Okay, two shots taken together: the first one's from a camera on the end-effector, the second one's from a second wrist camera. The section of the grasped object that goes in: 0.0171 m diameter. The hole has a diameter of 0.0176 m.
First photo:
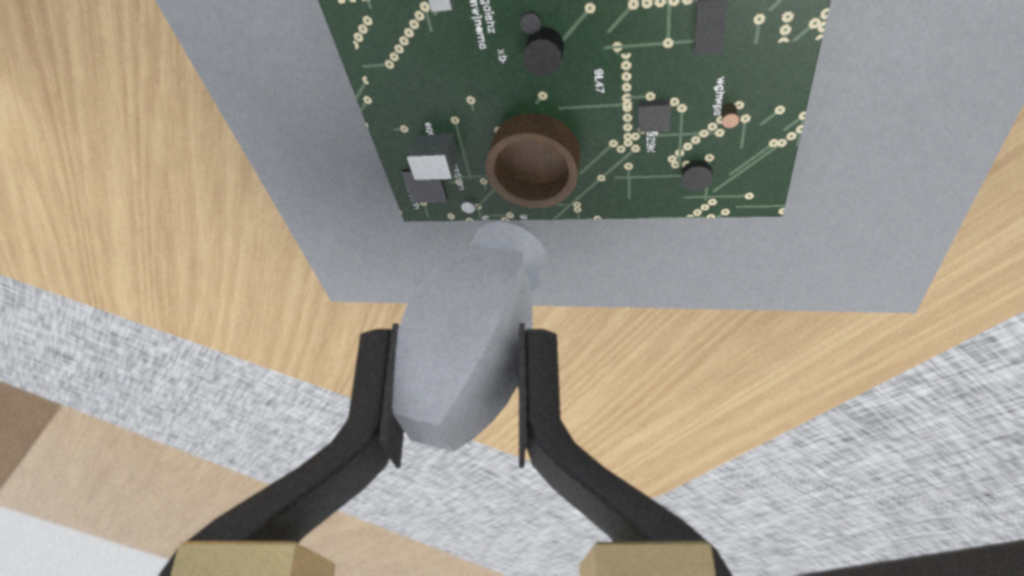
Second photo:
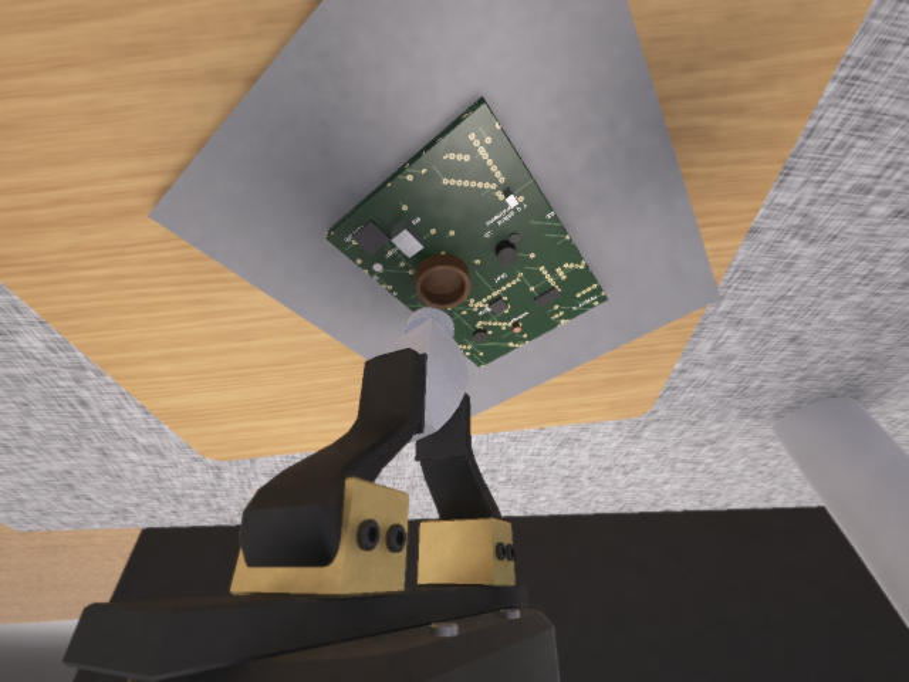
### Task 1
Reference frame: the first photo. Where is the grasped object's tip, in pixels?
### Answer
(517, 237)
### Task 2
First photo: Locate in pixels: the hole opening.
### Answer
(531, 172)
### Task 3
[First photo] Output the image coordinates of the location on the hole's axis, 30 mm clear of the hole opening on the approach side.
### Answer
(510, 265)
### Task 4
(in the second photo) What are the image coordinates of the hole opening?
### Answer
(443, 288)
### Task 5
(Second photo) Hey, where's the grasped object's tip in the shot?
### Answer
(431, 320)
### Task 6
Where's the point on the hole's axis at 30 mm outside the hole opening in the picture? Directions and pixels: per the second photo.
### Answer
(448, 343)
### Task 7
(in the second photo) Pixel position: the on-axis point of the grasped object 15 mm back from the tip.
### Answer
(427, 346)
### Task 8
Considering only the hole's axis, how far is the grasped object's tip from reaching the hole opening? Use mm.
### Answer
16.2 mm
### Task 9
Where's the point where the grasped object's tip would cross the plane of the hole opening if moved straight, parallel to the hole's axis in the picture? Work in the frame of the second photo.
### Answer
(430, 292)
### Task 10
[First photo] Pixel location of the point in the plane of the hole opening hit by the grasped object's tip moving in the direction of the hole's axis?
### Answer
(527, 190)
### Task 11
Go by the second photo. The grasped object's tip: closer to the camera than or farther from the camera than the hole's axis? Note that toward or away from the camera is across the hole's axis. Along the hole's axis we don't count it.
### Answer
farther
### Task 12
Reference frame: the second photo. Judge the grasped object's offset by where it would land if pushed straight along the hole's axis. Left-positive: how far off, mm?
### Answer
5.3 mm
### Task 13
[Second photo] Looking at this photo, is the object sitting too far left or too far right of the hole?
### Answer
It's sitting too far left.
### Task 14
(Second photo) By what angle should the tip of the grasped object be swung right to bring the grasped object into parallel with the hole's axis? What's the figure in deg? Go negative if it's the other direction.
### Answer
-8
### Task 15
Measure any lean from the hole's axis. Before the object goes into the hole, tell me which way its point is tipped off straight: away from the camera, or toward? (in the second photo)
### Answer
Away
